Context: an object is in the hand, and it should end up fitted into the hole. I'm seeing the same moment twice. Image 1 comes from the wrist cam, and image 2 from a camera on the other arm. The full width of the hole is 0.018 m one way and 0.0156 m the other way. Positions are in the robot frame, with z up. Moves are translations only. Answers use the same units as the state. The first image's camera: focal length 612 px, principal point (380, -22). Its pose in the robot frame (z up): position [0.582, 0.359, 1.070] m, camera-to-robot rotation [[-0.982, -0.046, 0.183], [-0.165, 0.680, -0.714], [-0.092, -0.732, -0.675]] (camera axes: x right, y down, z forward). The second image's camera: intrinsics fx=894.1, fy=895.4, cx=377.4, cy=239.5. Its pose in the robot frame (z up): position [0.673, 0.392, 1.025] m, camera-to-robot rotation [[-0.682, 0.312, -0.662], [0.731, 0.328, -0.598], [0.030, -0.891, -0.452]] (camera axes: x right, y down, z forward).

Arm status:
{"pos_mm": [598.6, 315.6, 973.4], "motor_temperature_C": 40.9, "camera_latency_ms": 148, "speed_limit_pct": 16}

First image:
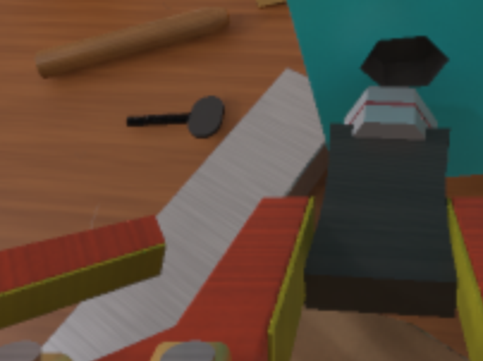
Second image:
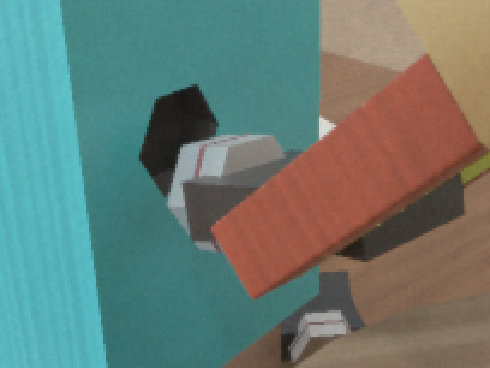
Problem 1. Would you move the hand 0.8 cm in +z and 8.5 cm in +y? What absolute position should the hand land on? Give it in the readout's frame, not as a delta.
[598.6, 400.6, 981.4]
